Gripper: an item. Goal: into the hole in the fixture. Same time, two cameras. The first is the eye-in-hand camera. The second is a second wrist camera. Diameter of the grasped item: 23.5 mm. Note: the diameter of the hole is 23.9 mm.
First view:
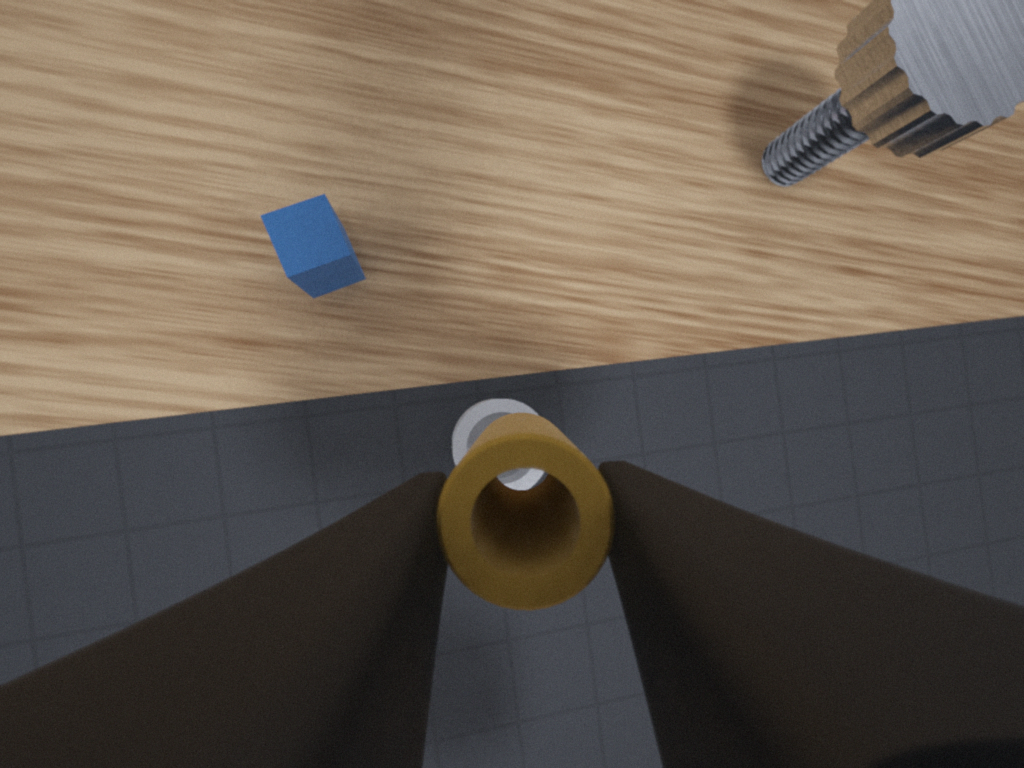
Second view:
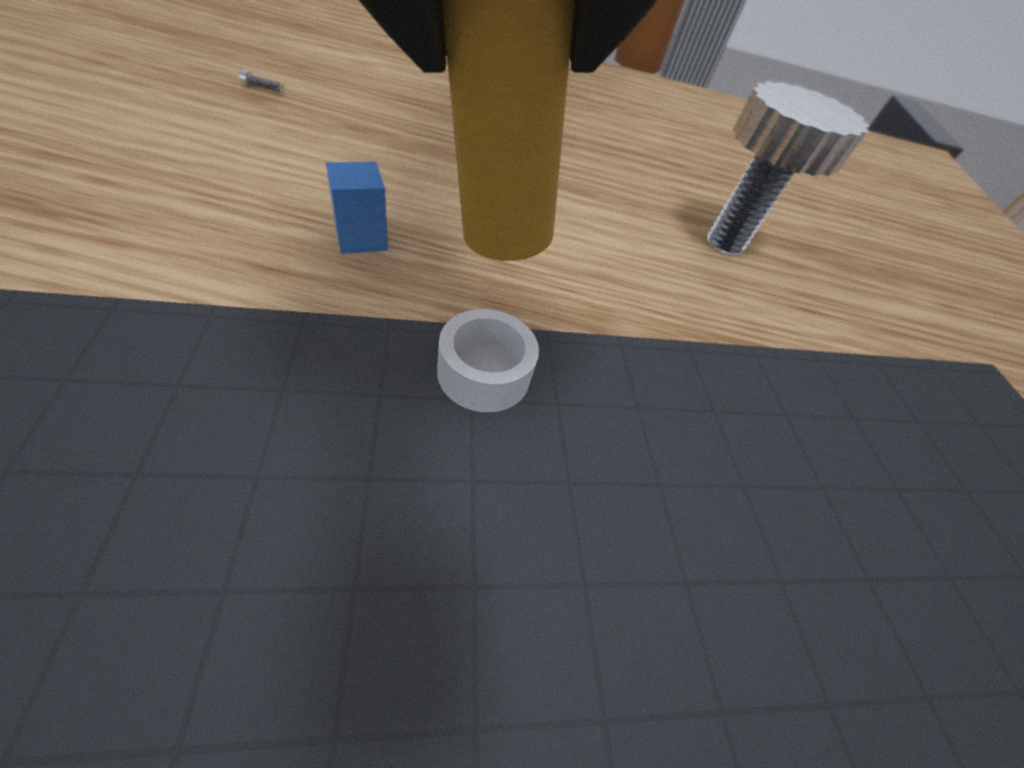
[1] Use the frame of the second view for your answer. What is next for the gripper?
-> Tilt the item's rear end 9° right, pivoting on its tip. Move the item 0.8 mm right and 1.2 mm towards the camera. Then guide it straight in.
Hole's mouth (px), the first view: [502, 448]
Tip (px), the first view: [521, 460]
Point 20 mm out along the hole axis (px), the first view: [511, 455]
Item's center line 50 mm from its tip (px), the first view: [525, 518]
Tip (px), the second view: [508, 232]
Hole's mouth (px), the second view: [489, 344]
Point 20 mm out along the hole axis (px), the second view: [498, 298]
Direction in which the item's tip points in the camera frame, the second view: [0.00, 0.60, 0.80]
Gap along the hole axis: 41.4 mm
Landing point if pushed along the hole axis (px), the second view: [487, 341]
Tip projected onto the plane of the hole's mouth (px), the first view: [500, 444]

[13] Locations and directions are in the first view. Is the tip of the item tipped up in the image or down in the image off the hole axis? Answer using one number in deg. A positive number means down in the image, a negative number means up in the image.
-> -1
